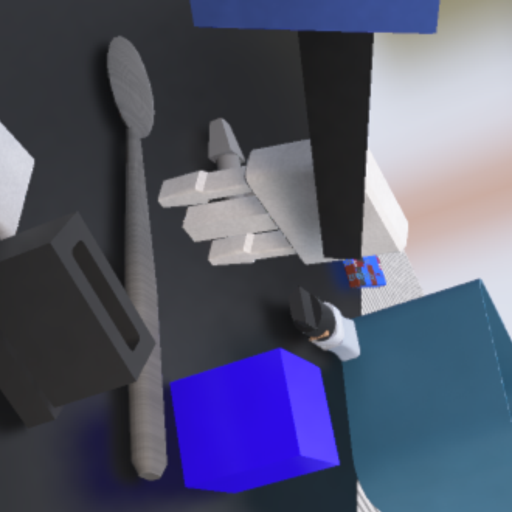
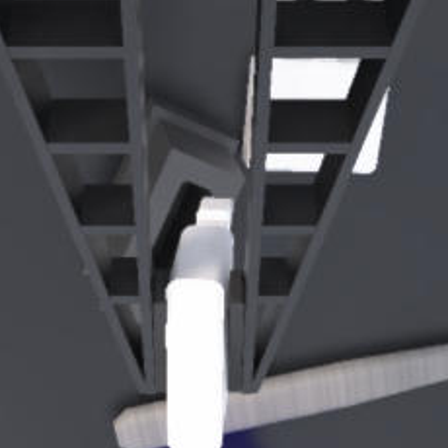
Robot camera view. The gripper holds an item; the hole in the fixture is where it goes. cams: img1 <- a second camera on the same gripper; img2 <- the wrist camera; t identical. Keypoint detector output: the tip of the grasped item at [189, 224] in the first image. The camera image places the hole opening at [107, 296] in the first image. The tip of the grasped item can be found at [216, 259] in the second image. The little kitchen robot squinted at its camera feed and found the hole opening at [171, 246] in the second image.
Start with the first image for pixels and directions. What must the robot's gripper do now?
Swing the item's rear end 10 degrees toward the top of the picture and 9 degrees further from the camera, pivoting on its tip. Twist it 25 degrees clockwise, as seen from its rear end. Move the item 9 mm toward the bottom of the picture and 1 mm further from the camera. Then push it straight in.
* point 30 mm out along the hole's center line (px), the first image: [224, 255]
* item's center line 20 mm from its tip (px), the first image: [271, 211]
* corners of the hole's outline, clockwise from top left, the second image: [183, 179], [214, 192], [159, 308], [129, 297]
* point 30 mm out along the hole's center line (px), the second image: [190, 305]
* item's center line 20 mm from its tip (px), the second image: [207, 304]
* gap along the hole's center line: 25 mm
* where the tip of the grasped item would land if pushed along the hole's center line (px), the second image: [197, 212]
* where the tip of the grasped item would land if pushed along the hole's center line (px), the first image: [91, 260]
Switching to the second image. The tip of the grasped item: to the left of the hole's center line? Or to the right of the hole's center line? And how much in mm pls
7 mm right
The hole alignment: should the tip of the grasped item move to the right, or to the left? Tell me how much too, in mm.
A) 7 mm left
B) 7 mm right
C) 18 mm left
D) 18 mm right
A
